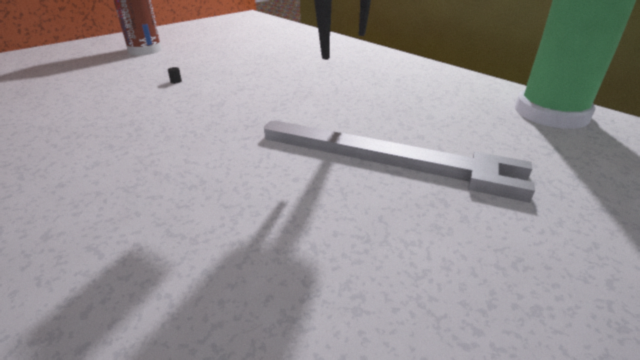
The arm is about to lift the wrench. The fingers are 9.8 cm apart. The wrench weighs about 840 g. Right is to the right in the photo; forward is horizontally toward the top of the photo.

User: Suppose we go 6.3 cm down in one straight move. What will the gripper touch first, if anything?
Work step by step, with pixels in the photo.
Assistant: Path of the gripper's tip: (345, 46) to (342, 98)
Height above the table: 9.3 cm to 3.0 cm
Nothing is in the way.
Answer: Nothing
